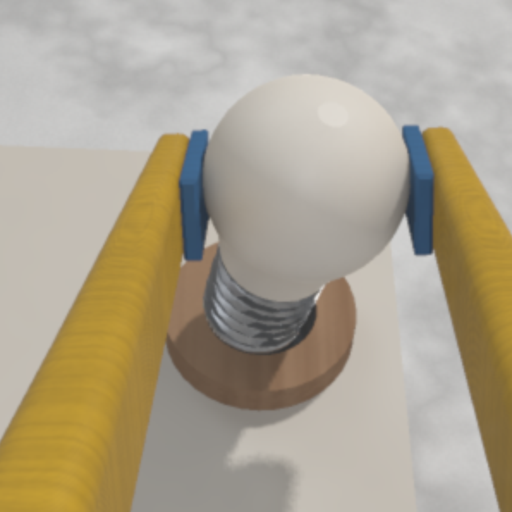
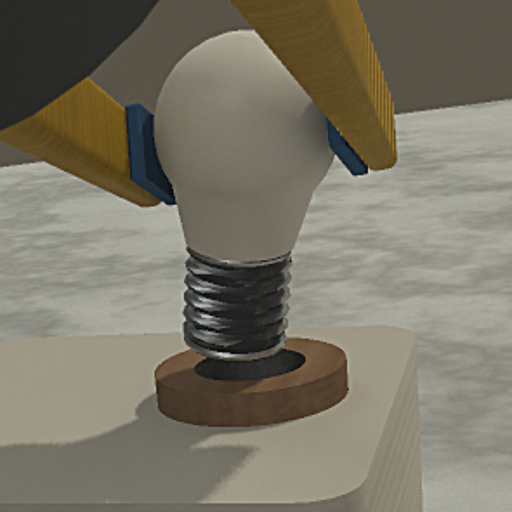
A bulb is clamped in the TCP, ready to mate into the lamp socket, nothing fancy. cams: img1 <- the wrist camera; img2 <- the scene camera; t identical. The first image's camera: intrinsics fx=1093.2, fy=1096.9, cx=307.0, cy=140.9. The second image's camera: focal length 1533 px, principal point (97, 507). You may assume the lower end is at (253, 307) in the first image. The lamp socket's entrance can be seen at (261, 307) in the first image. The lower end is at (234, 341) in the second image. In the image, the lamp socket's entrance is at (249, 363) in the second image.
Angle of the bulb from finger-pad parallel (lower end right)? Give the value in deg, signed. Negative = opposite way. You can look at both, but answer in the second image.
-15
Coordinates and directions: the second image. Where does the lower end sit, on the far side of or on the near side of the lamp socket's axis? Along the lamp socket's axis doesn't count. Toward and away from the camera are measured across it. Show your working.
The second image: lower end at (234, 341), lamp socket at (249, 363)
The first image: lower end at (253, 307), lamp socket at (261, 307)
Let g be the gap along the axis, d the offset away from the second image's camera, and s the offset to the right in the second image
s ≈ -2.2 mm
In the second image it looks 3.8 mm out along the axis: 0.96 g + 0.28 d = 3.8
In the first image it looks 0.0 mm out along the axis: 0.6 g + 0.77 d + 0.22 s = 0.0
Solving: g = 4.9 mm, d = -3.2 mm
Answer: Near side
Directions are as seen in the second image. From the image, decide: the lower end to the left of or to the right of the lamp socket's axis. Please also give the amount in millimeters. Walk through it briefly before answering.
Lower end at (234, 341), lamp socket at (249, 363)
Gap along the axis ≈ 5.0 mm
Pushed straight in, it lands at (236, 370)
Its miss has a component of 13.4 px left
Scale that way ≈ 6.17 px/mm
Offset = 13.4 / 6.17 = 2.2 mm
Answer: 2.2 mm left
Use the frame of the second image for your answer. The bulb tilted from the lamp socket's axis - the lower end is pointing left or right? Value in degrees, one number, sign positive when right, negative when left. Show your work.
Lower end at (234, 341)
30 mm back along its center line: (244, 159)
If it were straight, that would be at (218, 153)
The difference has a component of 25.7 px right
At about 6.6 px/mm, that's 25.7 / 6.6 = 3.9 mm
Its tail end leans asin(3.9 / 30) = 7° that way, so its lower end points left
Answer: -7
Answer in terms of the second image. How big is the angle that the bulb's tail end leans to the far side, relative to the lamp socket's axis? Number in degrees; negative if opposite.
-9
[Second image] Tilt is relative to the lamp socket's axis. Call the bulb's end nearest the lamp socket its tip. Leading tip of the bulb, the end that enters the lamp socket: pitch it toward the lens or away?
Toward the lens
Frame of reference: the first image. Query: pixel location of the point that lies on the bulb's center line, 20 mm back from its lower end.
(281, 239)
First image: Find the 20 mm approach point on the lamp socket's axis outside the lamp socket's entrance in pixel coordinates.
(267, 226)
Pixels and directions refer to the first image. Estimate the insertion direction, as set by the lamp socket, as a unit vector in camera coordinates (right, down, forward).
[-0.08, 0.71, 0.70]
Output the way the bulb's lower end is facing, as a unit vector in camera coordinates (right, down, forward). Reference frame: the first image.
[-0.24, 0.60, 0.76]
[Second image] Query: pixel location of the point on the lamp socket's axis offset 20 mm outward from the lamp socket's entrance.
(239, 243)
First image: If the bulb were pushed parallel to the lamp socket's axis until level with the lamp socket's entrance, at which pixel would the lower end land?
(252, 326)
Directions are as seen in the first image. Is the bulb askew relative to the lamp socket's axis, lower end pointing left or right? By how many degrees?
10 degrees left
